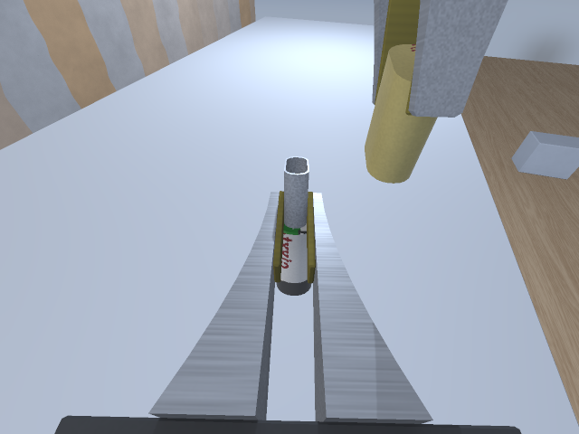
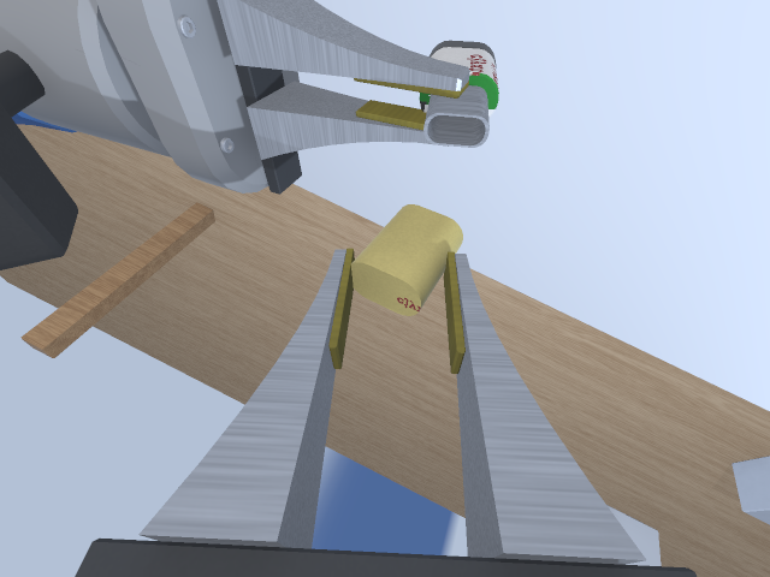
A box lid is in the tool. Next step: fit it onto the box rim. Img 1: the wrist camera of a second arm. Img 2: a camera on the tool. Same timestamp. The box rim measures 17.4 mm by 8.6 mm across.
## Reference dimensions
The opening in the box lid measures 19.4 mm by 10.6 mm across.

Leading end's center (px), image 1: (386, 159)
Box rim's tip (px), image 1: (296, 164)
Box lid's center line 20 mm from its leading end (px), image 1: (406, 103)
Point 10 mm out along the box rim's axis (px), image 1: (297, 136)
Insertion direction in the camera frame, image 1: [-0.02, 0.85, 0.53]
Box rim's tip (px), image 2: (456, 130)
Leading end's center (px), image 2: (429, 228)
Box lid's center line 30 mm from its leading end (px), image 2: (384, 287)
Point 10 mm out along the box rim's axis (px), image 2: (454, 148)
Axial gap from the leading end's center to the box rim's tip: 4 mm
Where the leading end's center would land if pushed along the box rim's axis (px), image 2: (430, 220)
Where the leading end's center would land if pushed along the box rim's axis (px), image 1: (384, 171)
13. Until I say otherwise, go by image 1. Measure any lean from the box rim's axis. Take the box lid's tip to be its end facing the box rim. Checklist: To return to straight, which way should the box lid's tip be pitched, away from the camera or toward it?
The tip should be pitched 20° toward the camera.
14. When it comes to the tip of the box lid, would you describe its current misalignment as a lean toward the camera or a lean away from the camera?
Away
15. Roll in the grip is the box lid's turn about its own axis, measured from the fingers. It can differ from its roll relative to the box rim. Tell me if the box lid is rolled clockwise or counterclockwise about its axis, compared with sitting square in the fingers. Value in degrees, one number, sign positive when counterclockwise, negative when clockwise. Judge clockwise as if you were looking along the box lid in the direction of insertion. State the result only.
-4
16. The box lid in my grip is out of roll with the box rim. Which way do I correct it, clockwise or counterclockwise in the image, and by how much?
Counterclockwise, by 4°.
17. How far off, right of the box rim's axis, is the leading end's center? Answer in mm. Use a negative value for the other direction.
30
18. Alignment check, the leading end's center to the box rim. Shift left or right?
Left
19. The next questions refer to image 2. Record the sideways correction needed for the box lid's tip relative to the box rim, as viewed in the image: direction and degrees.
Left, 20°
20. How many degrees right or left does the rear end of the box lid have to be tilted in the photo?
20° right.
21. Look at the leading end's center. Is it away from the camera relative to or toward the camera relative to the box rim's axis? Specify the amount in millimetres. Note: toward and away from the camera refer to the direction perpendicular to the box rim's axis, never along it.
Away, 30 mm
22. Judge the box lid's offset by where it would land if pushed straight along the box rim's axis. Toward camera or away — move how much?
30 mm toward the camera.
